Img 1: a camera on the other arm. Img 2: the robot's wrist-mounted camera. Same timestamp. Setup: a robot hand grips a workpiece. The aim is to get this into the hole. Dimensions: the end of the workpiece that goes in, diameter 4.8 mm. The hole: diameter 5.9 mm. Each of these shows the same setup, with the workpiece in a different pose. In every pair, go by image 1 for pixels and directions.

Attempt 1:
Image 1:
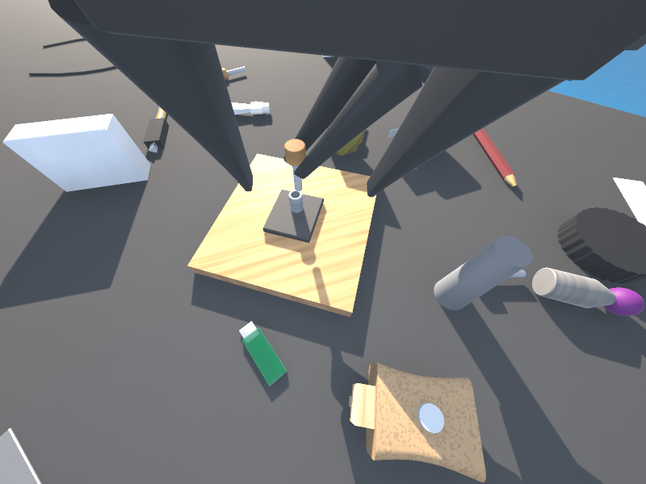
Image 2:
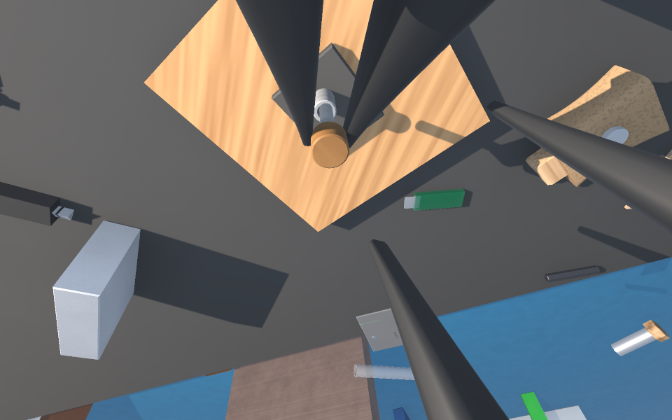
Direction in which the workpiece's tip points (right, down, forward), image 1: [0.00, 0.53, 0.85]
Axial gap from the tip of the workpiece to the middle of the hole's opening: 4.2 mm

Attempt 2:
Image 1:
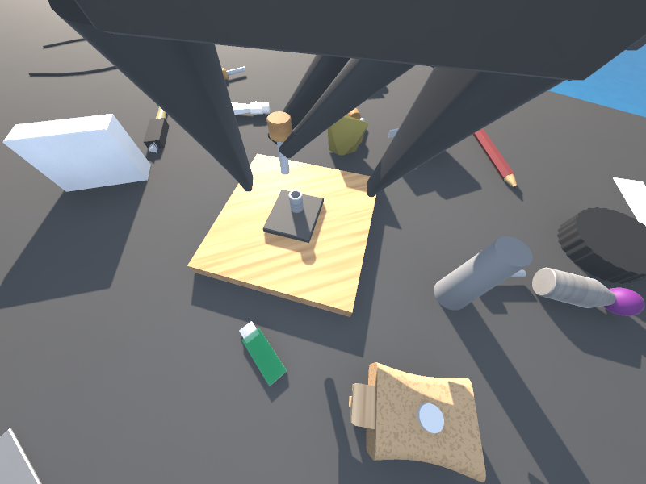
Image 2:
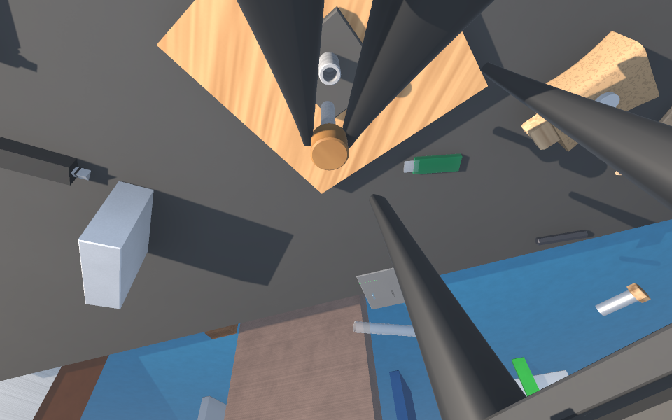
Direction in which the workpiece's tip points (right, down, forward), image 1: [-0.02, 0.55, 0.83]
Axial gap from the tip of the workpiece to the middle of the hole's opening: 20.0 mm

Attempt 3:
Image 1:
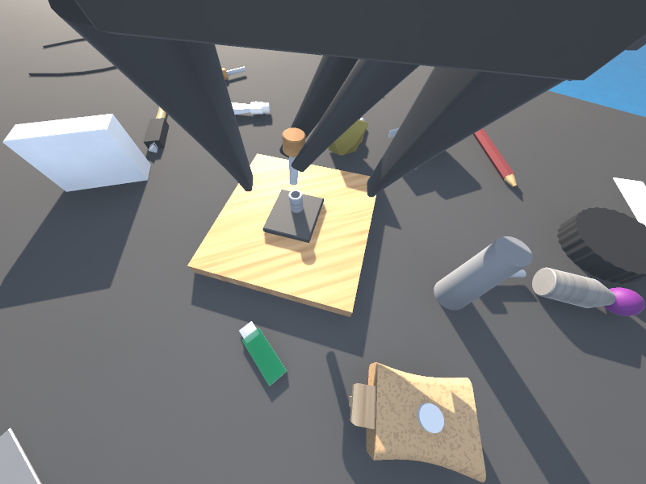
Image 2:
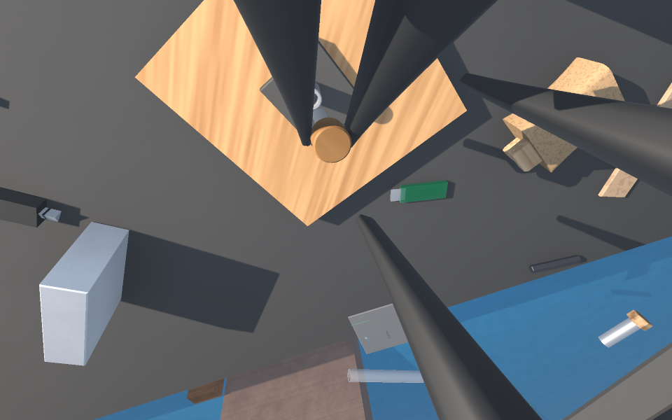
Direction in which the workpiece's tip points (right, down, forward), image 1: [-0.09, 0.52, 0.85]
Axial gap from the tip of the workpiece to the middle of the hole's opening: 13.6 mm

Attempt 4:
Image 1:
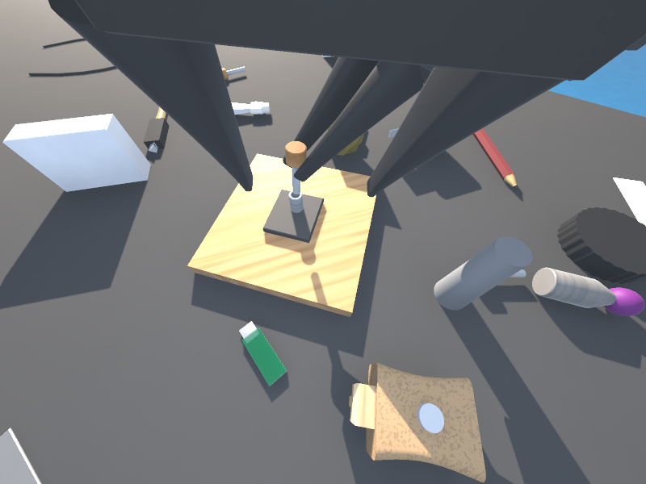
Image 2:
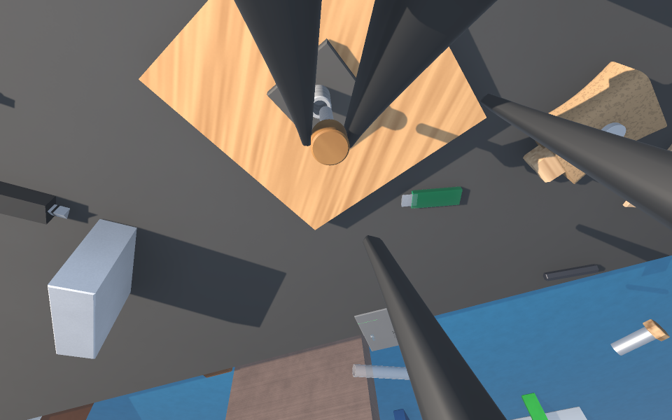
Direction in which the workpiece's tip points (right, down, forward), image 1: [-0.06, 0.56, 0.83]
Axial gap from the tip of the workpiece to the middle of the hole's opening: 4.5 mm
